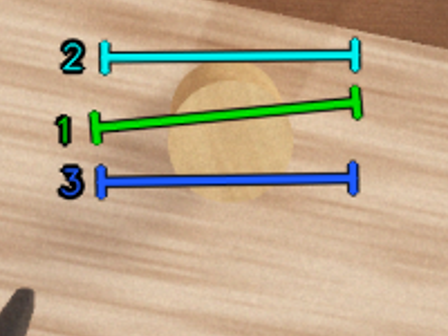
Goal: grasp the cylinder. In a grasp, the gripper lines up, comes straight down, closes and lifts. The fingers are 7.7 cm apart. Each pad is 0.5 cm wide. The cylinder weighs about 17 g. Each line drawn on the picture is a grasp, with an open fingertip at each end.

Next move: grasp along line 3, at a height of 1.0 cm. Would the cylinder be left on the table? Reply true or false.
true
